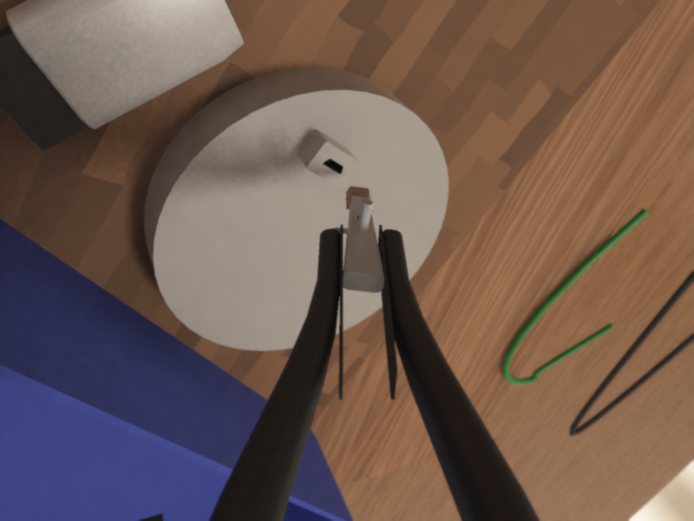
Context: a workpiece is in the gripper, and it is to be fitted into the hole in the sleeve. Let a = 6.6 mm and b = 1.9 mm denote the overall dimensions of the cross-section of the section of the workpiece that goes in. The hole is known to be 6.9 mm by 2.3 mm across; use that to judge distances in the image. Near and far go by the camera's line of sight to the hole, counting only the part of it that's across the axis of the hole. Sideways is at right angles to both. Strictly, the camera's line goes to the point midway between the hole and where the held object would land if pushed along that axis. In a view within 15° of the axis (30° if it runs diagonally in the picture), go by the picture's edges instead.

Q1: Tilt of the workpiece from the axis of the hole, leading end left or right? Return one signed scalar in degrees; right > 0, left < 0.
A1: +17

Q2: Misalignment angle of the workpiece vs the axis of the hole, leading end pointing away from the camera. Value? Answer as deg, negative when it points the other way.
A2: +18

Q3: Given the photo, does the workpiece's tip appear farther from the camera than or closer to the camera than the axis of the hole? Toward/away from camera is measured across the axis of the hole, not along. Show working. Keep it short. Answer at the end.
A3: Leading end at (358,190), hole at (334,165)
Gap along the axis ≈ 9.9 mm
Pushed straight in, it lands at (343,171)
Its miss has a component of 10.0 px farther from the camera
Scale that way ≈ 2.95 px/mm
Offset = 10.0 / 2.95 = 3.4 mm
Answer: Farther

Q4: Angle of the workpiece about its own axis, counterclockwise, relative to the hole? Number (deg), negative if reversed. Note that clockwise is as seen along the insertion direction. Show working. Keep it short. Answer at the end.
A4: Across its leading end, its midline runs from (346,188) to (371,191)
Matched to the hole, that would run from (349,183) to (368,197)
So it's rolled about 32° counterclockwise
Answer: +32

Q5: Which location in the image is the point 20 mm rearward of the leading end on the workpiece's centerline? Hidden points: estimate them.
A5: (361,233)

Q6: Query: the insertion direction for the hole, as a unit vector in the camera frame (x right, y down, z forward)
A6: [-0.41, -0.61, 0.68]

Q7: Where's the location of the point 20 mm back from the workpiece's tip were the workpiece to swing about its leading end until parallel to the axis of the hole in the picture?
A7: (395,235)

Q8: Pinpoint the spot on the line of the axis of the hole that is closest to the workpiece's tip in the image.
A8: (349,184)
